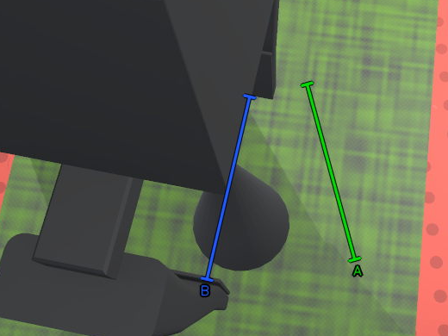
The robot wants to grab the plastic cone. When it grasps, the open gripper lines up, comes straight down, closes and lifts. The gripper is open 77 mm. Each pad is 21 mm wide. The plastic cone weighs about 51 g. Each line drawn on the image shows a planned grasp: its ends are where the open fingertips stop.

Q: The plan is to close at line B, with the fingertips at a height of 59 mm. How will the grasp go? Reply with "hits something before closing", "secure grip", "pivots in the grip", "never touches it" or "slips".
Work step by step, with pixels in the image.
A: Open fingertips: [206, 279] and [249, 96]
Way in: clear.
The fingers overlap it by 23 mm from their tips.
Width at the pads: 17 mm
Once gripped, the pads press on it about 15° from head-on.
Weight: about 51 g
Center of mass: [237, 210], 0 mm horizontally from the middle of where it's gripped
The pads can hold that.
Answer: secure grip
